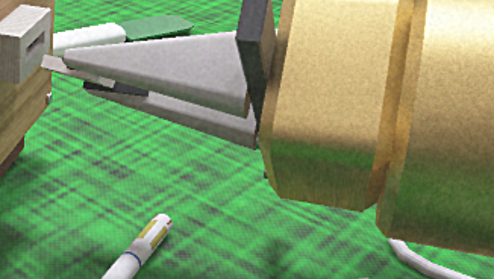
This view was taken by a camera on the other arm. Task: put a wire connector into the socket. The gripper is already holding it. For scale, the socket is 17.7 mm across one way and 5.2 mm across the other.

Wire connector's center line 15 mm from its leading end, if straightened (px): [92, 71]
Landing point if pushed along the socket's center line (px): [35, 61]
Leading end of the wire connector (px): [51, 64]
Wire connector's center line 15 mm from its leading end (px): [90, 73]
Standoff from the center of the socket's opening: 6.0 mm
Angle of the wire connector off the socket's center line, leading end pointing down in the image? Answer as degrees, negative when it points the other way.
-3
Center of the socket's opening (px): [35, 45]
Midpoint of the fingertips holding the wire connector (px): [76, 72]
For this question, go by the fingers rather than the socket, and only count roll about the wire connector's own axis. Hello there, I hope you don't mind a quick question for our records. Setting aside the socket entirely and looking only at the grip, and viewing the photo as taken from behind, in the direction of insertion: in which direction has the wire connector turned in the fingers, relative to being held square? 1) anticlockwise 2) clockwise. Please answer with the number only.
1
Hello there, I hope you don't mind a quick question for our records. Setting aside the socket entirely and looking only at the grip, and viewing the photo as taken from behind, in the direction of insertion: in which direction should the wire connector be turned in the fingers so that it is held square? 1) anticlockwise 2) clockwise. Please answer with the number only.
2
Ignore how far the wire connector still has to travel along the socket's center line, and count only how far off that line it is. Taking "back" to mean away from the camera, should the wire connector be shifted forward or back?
forward
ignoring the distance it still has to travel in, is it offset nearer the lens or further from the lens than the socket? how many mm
further from the lens, 3.1 mm
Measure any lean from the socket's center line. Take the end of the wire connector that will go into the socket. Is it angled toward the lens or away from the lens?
Away from the lens
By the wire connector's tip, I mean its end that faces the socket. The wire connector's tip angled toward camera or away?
away
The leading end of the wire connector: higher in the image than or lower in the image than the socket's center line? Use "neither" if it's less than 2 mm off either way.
Lower
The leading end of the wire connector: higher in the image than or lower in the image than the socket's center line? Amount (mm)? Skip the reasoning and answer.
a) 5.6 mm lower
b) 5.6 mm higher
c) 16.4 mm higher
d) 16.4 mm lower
a
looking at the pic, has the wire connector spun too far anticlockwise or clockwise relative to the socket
clockwise
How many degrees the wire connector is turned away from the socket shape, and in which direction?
30° clockwise
